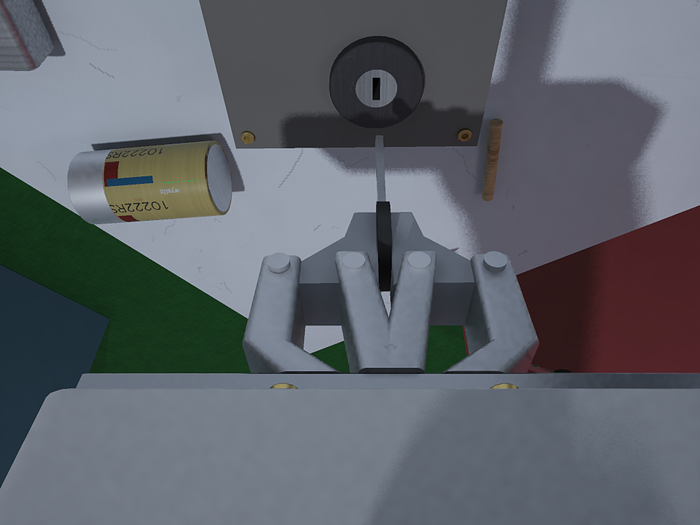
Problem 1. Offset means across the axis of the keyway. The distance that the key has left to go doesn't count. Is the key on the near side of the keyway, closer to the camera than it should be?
Yes

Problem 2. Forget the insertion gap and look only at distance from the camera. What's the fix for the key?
Move it away from the camera.
